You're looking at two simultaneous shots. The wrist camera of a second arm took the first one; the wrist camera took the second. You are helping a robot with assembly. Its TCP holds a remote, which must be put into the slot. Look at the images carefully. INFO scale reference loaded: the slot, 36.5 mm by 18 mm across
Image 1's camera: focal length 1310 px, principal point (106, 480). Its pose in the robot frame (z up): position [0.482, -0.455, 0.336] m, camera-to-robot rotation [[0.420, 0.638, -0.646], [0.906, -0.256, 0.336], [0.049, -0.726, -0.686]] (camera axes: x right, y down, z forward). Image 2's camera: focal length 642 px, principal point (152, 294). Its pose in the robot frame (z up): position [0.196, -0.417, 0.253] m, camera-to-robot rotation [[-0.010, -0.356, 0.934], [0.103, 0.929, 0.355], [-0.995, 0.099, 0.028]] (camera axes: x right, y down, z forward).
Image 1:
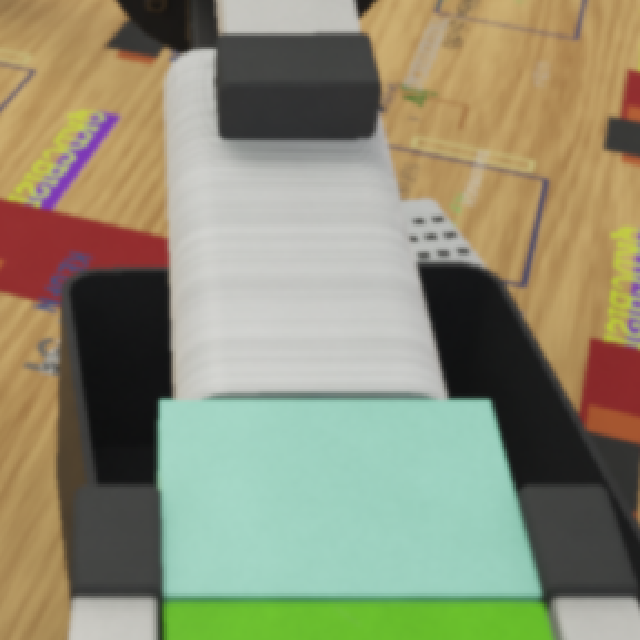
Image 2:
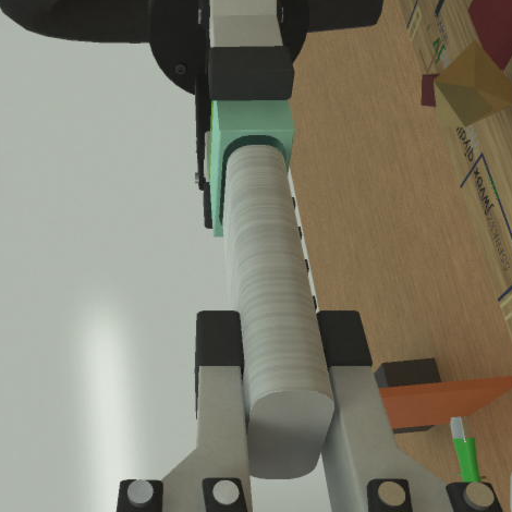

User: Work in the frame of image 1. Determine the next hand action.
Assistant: It's lined up and straight, so push it straight in.

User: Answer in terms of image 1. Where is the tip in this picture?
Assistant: (312, 437)

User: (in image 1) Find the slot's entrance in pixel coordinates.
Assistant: (315, 457)

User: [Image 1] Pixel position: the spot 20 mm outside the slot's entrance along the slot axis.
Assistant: (300, 350)

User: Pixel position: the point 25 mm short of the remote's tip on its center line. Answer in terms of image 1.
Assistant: (295, 309)

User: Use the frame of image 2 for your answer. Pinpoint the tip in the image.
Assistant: (252, 195)

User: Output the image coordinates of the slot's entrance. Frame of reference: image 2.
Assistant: (251, 188)

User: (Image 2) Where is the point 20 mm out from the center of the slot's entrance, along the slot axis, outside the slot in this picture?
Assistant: (257, 232)

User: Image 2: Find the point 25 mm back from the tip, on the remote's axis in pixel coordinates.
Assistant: (260, 253)

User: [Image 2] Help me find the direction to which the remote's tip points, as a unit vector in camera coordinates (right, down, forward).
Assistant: [0.02, -0.72, 0.69]

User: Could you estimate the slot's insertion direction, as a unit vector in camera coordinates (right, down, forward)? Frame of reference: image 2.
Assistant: [0.02, -0.72, 0.69]

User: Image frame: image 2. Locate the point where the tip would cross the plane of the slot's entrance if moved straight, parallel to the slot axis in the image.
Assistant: (251, 188)

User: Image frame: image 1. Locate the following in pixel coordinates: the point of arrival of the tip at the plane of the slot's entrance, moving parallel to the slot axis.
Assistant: (315, 457)
